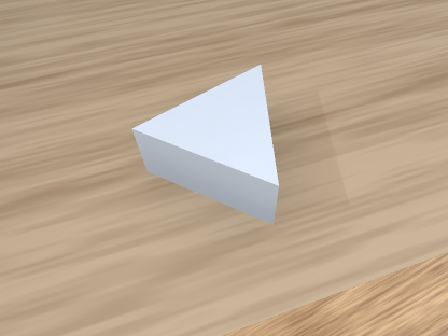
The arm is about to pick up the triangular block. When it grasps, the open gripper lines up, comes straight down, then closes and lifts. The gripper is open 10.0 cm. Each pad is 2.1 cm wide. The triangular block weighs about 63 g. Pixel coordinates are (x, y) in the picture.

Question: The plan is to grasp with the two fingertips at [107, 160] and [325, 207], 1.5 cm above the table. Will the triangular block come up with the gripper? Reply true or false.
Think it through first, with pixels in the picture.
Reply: Way in: clear.
The fingers overlap it by 1.8 cm from their tips.
Width at the pads: 6.6 cm
Once gripped, the pads press on it head-on.
Weight: about 63 g
Center of mass: [225, 143], 1.9 cm horizontally from the middle of where it's gripped
The pads can hold that.
Answer: true
